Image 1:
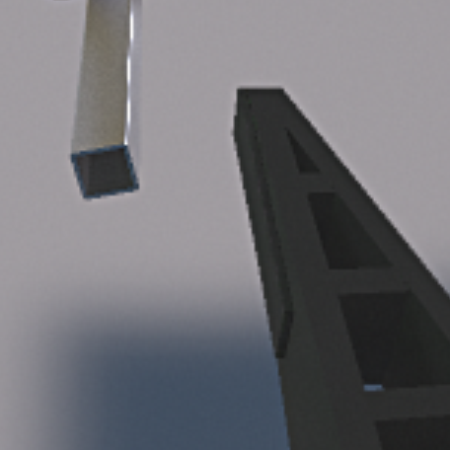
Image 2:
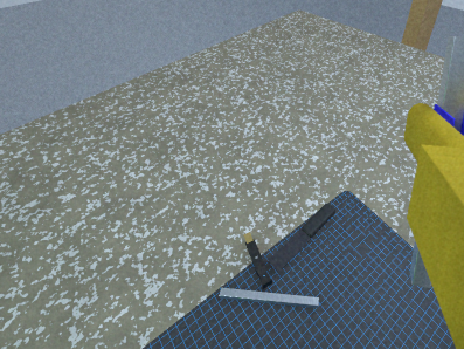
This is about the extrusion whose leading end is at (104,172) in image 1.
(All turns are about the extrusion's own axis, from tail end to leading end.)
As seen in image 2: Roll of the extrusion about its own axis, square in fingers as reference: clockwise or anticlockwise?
Clockwise
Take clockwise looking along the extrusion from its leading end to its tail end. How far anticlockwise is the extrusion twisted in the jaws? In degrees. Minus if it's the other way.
7.8
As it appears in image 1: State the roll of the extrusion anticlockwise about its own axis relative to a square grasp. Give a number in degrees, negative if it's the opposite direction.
7.8
